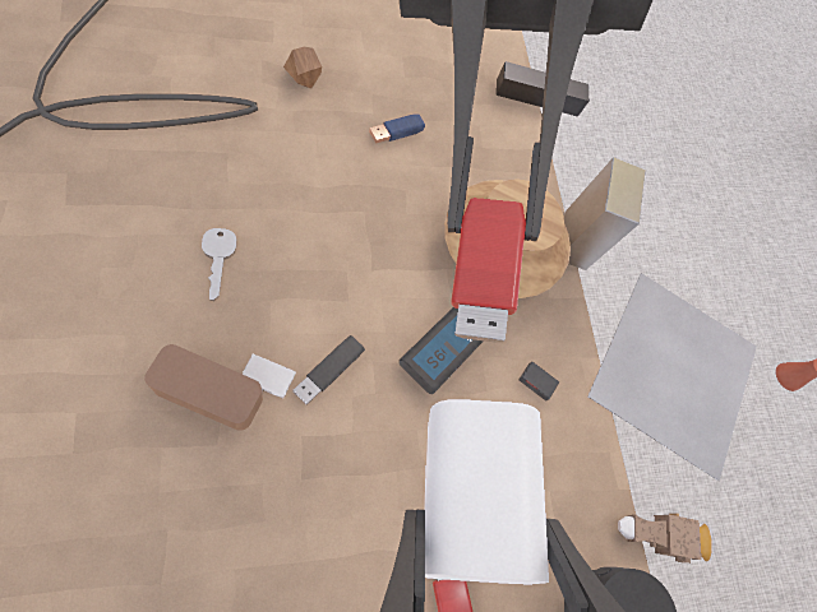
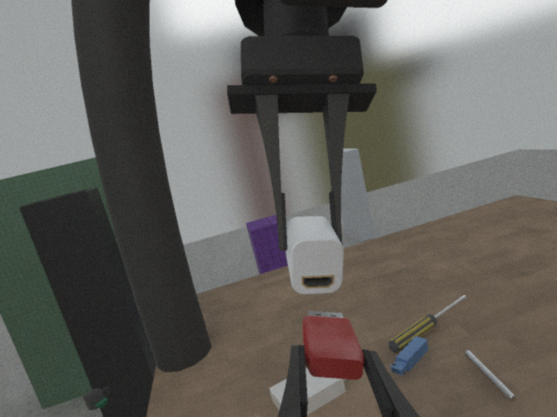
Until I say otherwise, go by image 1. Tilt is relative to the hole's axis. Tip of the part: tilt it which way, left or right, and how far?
7° to the right
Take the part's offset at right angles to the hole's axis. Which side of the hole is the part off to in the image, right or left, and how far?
Right, 1.1 mm
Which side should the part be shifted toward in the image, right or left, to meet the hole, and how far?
Left, 1.1 mm
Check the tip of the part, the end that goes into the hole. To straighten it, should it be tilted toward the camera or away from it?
Toward the camera
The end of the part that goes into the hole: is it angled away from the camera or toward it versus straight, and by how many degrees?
Away from the camera, 12°
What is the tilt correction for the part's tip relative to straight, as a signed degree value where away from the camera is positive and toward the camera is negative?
-12°
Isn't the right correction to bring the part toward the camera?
Yes
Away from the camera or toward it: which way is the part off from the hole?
away
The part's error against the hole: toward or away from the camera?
Away
